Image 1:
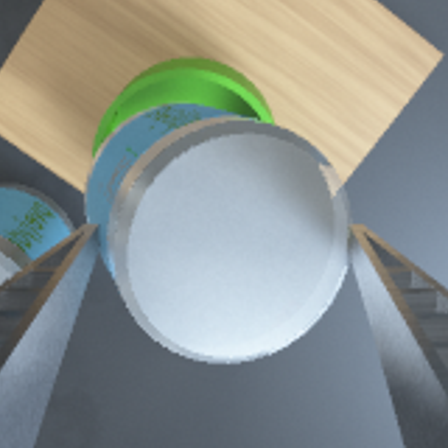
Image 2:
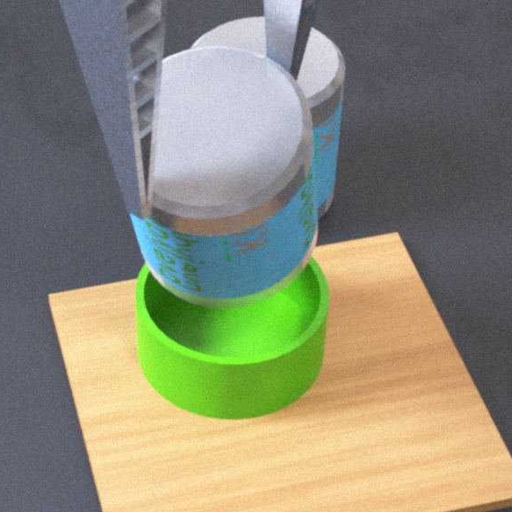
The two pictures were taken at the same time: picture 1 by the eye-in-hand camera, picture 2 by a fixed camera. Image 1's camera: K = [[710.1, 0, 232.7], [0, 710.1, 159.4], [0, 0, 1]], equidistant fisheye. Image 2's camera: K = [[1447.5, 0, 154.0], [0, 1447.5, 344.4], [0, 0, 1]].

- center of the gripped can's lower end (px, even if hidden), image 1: (176, 195)
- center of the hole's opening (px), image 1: (186, 163)
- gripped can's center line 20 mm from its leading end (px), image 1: (199, 213)
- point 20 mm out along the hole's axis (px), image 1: (180, 187)
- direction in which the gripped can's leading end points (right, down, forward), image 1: [-0.31, -0.14, 0.94]
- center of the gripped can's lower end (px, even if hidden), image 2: (228, 231)
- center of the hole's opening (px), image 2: (231, 291)
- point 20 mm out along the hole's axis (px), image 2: (233, 235)
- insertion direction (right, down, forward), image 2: [0.02, 0.67, 0.74]
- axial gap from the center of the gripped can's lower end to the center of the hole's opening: 19.2 mm
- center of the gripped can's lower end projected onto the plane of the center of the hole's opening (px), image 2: (227, 285)
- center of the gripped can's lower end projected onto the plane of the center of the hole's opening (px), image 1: (182, 171)
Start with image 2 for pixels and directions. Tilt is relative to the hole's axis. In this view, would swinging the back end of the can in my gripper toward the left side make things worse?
Yes
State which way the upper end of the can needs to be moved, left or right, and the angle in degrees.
Right, 5 degrees
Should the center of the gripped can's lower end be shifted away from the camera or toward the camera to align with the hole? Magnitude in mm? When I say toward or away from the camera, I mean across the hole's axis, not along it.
toward, 2.3 mm
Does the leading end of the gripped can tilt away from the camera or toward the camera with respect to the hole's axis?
away
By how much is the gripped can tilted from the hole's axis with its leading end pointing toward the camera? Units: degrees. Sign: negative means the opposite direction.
-19
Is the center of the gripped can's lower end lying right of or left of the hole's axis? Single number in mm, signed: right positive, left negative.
-1.2
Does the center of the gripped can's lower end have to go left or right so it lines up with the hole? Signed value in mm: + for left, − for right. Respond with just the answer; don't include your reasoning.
-1.2
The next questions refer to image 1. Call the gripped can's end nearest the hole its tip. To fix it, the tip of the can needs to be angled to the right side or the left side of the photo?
It needs to be angled to the right side.
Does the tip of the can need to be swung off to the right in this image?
Yes.
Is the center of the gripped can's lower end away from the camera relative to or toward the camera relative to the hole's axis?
away
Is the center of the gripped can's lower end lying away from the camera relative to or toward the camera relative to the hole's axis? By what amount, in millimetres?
away, 2.6 mm
